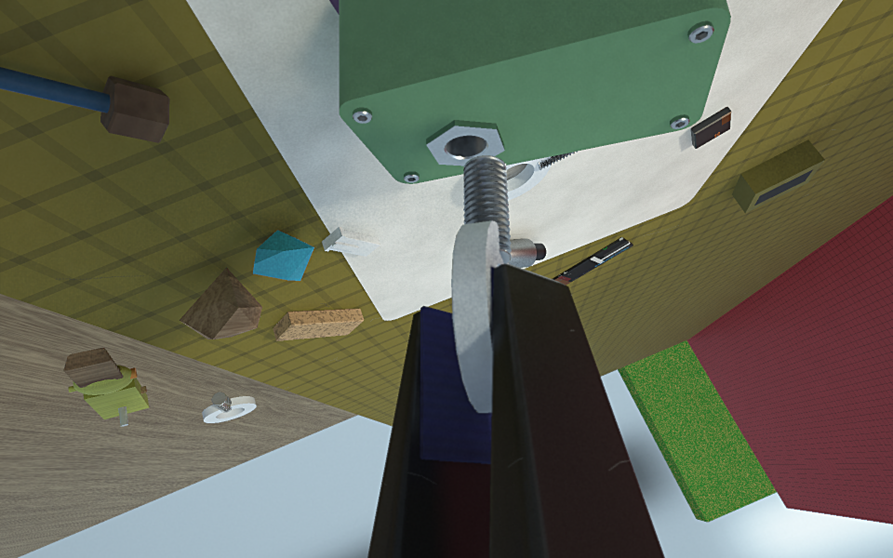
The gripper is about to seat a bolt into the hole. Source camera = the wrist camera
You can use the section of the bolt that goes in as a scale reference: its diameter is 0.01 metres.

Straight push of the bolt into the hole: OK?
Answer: Not yet. Tilt the bolt's rear end 3° to the right and 7° further from the camera, pivoting on its tip. Shift the bolt 4 mm to the left and 15 mm further from the camera. Then slide it straight in.
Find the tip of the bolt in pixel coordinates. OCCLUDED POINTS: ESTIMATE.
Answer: (484, 167)
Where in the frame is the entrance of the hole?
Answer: (466, 147)
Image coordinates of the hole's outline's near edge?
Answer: (464, 136)
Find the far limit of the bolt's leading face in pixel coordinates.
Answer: (485, 179)
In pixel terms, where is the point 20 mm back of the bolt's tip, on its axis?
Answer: (487, 246)
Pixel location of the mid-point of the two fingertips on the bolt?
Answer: (486, 298)
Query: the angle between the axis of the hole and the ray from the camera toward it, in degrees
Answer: 59
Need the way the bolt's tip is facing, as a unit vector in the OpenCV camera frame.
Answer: [0.00, -0.92, 0.40]
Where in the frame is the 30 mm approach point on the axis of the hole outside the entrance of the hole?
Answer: (474, 254)
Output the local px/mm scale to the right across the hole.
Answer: 3.8
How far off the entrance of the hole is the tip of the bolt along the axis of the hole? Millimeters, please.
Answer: 15 mm
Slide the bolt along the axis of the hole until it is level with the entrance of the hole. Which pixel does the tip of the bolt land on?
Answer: (479, 111)
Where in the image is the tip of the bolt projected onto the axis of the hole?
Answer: (470, 198)
